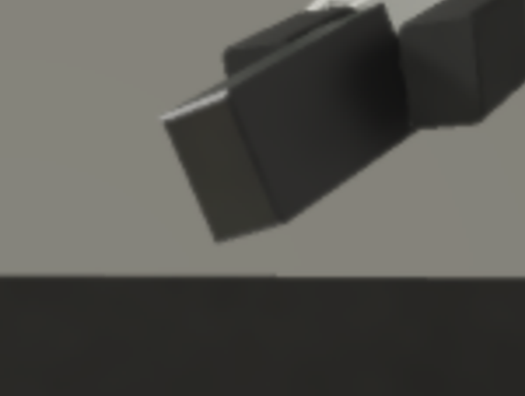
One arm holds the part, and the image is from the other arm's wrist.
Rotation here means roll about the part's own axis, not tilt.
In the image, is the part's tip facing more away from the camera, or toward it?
Toward
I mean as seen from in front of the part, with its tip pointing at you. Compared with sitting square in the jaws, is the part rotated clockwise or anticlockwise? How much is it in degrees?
Anticlockwise, 15°
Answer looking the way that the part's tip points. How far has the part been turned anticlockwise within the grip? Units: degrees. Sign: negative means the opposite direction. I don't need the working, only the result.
-15
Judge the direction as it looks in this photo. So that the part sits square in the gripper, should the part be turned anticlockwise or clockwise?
Clockwise
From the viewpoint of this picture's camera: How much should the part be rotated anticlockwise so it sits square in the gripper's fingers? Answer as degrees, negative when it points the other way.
-15
